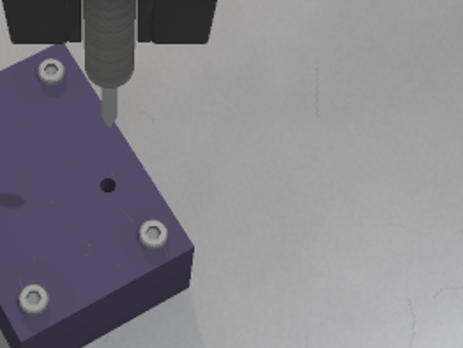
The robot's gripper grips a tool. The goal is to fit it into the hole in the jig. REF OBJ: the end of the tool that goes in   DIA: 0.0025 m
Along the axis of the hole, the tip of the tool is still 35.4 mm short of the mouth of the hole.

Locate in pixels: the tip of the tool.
(109, 126)

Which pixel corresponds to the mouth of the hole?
(107, 185)

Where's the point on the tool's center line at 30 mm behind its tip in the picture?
(109, 32)

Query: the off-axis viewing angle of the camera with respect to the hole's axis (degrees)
25°

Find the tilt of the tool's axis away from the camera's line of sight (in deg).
27°

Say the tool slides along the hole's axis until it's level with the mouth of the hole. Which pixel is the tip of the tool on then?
(109, 213)

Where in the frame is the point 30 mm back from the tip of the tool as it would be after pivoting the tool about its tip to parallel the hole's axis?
(109, 32)

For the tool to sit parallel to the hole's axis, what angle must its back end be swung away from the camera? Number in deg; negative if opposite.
0

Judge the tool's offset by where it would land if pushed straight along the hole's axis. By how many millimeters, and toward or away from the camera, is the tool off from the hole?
6 mm toward the camera.

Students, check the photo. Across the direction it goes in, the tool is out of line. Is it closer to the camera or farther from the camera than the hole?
Closer
